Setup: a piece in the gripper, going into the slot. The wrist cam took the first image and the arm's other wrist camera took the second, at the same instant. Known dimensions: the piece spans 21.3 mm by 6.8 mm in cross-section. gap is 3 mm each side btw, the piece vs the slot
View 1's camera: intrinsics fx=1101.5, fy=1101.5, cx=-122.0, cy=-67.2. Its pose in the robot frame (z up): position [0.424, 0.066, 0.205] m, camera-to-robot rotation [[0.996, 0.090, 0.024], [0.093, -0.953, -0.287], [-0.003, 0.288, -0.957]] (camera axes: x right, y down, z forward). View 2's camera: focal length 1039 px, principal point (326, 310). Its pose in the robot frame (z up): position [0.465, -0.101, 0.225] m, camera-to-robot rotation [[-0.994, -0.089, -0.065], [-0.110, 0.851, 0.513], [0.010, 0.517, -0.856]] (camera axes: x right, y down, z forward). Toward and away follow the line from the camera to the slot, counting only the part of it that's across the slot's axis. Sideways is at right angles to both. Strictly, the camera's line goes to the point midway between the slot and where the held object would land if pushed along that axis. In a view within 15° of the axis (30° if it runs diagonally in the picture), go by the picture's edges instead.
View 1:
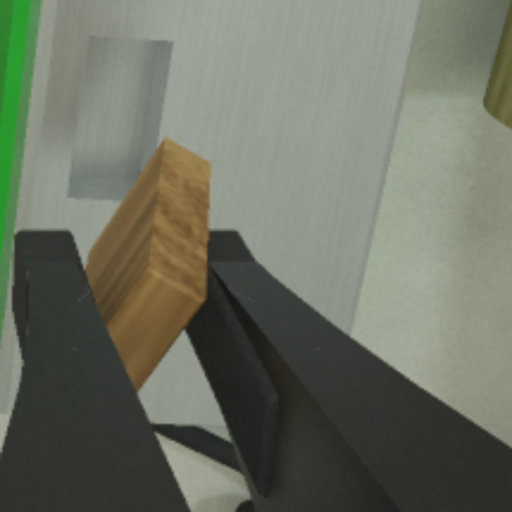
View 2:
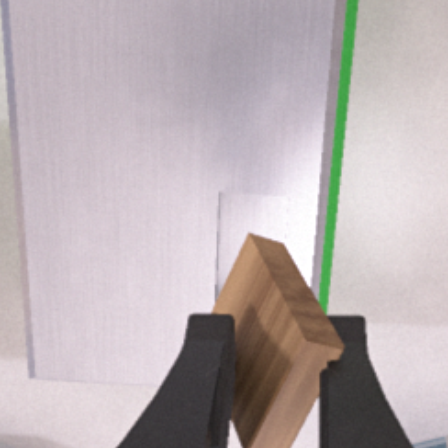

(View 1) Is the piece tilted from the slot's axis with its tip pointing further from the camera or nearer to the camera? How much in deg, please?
8.4 deg further
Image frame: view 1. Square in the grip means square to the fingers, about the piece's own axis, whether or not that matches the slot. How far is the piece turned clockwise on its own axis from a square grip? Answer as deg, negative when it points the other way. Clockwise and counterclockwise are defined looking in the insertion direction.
25.5
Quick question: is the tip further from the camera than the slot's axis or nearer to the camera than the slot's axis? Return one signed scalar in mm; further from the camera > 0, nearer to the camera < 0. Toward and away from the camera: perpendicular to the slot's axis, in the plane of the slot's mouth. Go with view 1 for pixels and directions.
4
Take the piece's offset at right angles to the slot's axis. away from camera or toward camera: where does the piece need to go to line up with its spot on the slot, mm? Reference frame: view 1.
toward camera, 4 mm
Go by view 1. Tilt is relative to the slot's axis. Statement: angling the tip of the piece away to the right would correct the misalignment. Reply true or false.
false
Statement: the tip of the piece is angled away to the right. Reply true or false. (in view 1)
true
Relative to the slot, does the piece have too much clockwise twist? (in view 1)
Yes.
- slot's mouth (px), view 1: (119, 121)
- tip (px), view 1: (148, 207)
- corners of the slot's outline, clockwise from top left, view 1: (88, 35), (173, 41), (148, 202), (66, 197)
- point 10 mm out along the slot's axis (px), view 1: (133, 152)
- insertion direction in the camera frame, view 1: [0.00, -0.29, 0.96]
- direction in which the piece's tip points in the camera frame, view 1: [0.29, -0.26, 0.92]
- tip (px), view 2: (240, 289)
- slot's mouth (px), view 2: (250, 260)
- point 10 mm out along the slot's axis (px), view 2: (247, 286)
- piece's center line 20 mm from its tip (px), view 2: (270, 352)
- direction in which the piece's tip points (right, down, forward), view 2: [-0.30, -0.51, 0.80]
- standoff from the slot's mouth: 18 mm
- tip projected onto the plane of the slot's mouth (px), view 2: (246, 240)
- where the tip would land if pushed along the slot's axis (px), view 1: (121, 145)
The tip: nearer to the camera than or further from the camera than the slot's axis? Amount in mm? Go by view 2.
4 mm nearer
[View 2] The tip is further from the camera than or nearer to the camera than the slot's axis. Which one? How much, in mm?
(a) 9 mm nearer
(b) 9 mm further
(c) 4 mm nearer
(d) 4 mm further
c
